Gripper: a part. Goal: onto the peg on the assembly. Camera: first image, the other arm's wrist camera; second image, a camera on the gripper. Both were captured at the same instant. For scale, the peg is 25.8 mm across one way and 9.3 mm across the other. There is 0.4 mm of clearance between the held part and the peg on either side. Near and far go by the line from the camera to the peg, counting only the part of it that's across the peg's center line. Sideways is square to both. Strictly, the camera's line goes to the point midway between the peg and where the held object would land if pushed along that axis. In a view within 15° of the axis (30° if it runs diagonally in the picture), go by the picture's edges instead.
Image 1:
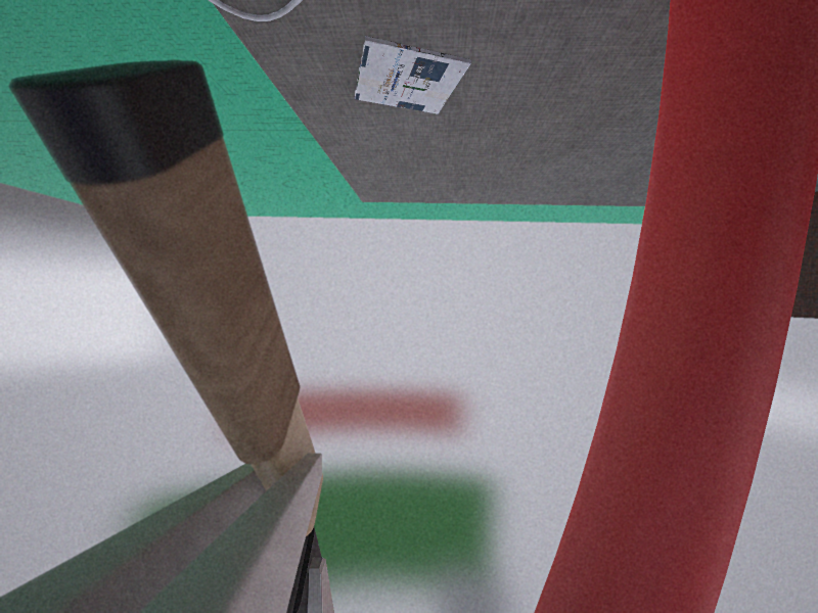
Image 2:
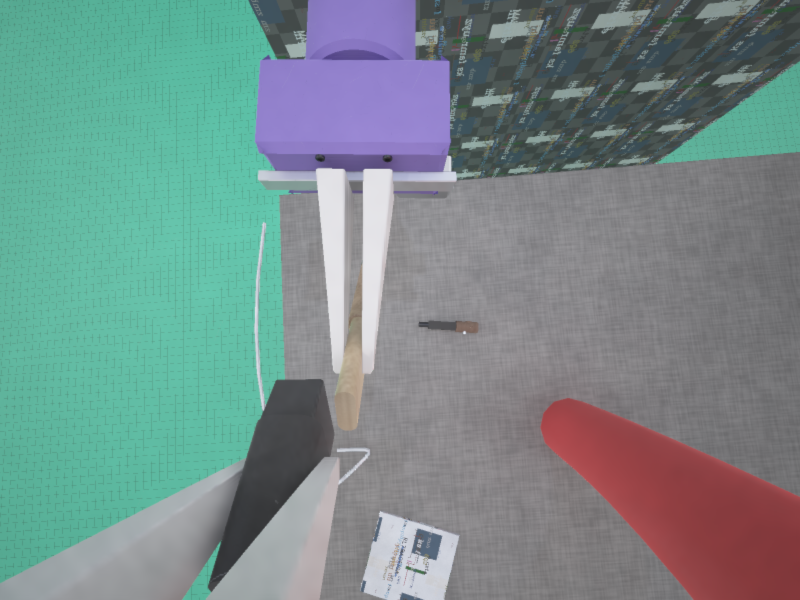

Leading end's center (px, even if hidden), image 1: [269, 553]
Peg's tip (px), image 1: [307, 500]
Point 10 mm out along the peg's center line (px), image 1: [311, 511]
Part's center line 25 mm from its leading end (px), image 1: [284, 570]
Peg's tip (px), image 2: [346, 412]
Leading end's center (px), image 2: [307, 409]
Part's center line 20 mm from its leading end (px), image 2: [294, 455]
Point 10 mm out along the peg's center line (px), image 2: [342, 431]
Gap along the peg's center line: 10.9 mm
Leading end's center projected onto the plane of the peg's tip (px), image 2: [313, 388]
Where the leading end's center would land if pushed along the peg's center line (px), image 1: [261, 543]
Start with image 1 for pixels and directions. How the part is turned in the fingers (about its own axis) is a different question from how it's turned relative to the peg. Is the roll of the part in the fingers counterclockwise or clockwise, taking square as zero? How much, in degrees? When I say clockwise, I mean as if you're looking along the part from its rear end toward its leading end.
0 deg
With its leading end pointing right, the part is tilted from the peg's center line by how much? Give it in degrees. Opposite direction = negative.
-2
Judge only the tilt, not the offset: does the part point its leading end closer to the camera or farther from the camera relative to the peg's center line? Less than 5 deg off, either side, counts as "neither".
neither
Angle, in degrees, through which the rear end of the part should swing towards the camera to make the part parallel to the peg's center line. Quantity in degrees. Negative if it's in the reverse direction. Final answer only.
+1
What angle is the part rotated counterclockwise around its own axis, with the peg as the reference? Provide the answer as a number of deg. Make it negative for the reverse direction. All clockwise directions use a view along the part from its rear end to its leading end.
+1
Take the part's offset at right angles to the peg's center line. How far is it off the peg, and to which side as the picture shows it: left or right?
19.5 mm to the left
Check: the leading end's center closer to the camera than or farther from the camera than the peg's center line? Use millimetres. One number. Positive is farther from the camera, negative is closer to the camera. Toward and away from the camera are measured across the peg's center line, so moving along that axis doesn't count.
-2.0
